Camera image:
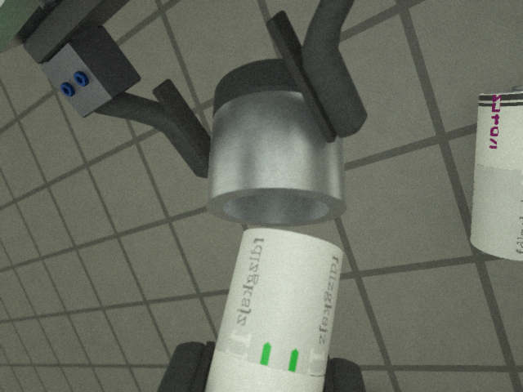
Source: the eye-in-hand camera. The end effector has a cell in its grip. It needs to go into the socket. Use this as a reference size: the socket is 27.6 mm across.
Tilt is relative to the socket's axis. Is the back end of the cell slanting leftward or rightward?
It slants leftward.

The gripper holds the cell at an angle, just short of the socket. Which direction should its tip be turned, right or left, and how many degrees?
Left, 11.1 degrees

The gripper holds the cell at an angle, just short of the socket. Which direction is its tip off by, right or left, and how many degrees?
Right, 11.1 degrees

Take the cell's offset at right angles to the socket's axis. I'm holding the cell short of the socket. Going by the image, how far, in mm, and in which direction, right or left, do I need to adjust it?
4.5 mm, left

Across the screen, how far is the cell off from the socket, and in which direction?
4.5 mm to the right

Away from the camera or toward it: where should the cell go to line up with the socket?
Toward it

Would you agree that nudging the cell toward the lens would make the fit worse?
No

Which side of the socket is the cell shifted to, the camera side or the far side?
The far side, 1.6 mm.
